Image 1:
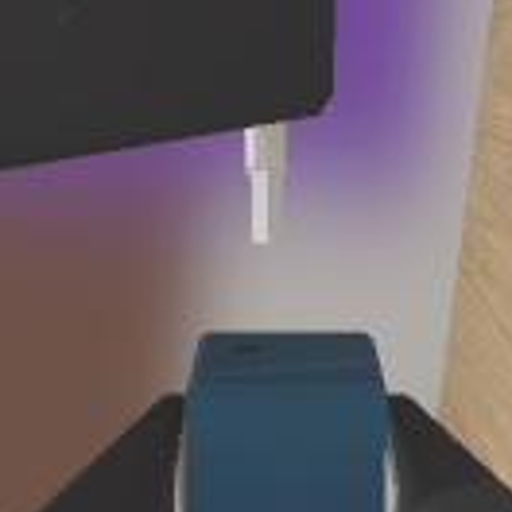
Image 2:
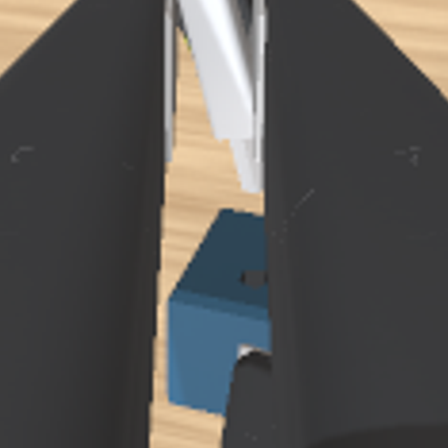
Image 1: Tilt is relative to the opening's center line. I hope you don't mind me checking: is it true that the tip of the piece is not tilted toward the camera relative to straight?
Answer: No
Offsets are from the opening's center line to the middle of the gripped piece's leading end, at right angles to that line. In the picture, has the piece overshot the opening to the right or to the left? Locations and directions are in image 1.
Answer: It has overshot to the right.
